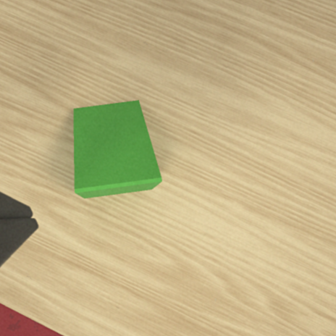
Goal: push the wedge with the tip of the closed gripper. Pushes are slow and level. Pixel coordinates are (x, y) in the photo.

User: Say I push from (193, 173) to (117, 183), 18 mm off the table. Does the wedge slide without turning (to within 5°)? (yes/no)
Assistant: no
